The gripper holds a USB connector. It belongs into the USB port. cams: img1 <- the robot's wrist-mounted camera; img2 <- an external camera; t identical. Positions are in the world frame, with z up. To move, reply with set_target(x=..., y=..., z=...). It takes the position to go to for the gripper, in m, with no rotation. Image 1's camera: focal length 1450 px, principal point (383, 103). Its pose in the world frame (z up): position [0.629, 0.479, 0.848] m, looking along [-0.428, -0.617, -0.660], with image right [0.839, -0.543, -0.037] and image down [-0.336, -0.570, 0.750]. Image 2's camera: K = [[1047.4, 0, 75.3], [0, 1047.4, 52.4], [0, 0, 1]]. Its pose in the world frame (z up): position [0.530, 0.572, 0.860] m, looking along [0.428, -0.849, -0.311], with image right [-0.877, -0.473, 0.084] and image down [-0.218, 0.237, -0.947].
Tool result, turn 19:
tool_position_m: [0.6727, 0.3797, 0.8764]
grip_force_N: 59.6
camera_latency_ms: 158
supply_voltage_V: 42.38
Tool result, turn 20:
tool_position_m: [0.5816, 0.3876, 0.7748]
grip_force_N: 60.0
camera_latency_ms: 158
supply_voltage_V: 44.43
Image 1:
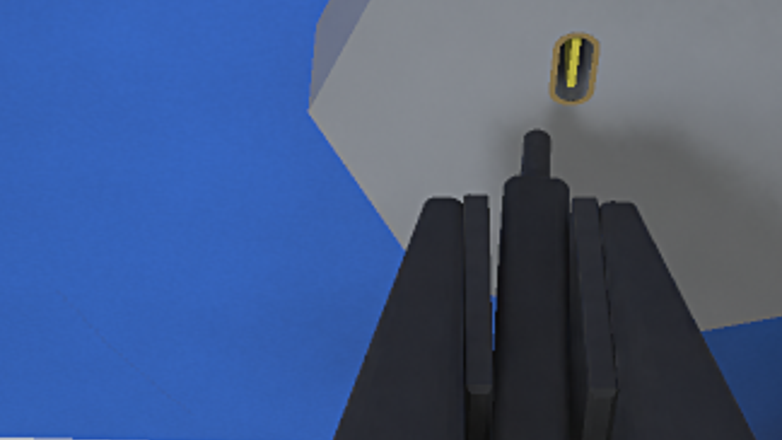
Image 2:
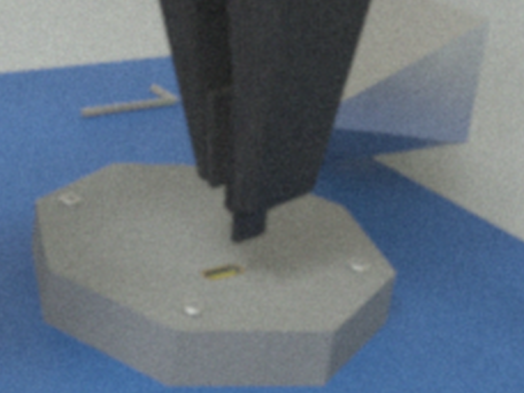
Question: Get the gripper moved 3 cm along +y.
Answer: set_target(x=0.5816, y=0.4176, z=0.7748)

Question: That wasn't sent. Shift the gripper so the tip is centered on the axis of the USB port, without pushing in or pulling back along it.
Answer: set_target(x=0.5859, y=0.3871, z=0.7748)

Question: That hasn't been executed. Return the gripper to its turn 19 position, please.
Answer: set_target(x=0.6727, y=0.3797, z=0.8764)

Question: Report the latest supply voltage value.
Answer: 44.43 V
